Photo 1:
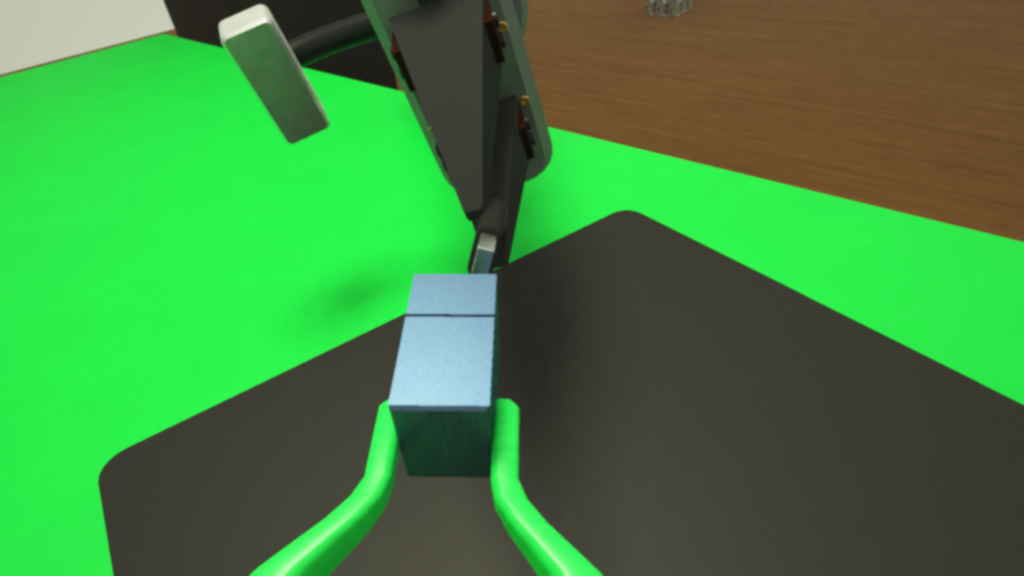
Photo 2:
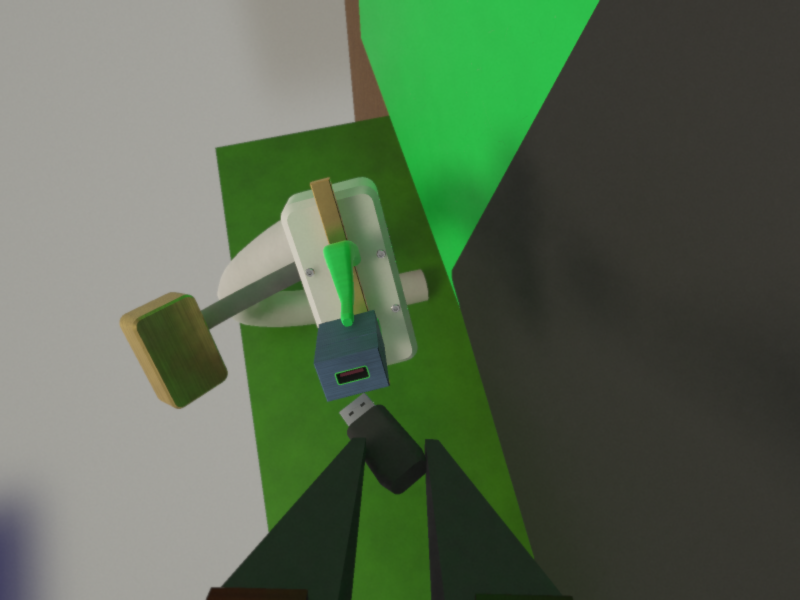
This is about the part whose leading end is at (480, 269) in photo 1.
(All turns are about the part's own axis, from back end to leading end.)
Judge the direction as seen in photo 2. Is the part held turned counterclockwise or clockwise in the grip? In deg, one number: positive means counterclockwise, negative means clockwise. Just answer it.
32
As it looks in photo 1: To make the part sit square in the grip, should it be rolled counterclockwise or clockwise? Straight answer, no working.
counterclockwise
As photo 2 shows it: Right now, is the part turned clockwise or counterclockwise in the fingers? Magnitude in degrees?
counterclockwise, 32°
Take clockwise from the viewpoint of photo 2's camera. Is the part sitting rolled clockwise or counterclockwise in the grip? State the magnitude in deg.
counterclockwise, 32°
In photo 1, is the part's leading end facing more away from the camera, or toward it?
toward
